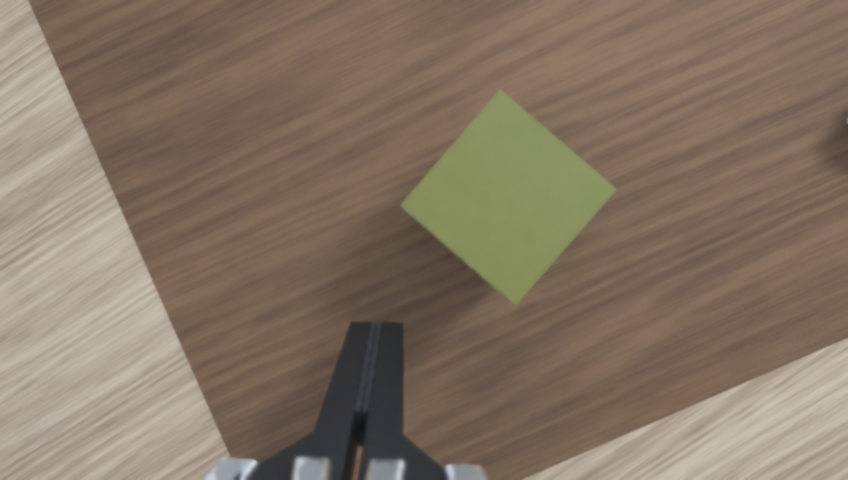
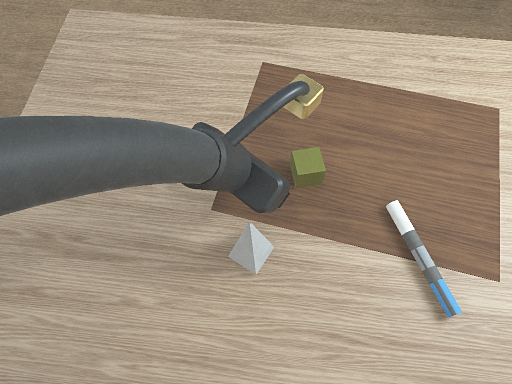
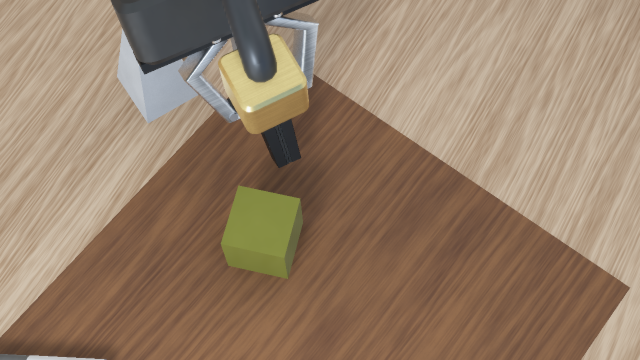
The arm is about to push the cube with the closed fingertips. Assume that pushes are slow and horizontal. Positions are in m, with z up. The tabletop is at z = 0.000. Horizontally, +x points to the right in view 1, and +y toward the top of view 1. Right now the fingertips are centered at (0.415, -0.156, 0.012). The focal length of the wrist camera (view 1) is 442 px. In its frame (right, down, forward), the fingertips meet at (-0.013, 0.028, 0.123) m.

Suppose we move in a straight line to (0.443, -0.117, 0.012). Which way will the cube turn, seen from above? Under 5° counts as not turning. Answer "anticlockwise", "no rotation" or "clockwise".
clockwise

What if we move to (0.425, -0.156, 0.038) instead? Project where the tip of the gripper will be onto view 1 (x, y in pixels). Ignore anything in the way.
(408, 365)

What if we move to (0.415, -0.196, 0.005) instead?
(380, 469)

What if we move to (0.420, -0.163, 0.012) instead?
(397, 362)

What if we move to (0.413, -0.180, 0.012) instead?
(370, 423)

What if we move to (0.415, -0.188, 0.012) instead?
(377, 451)
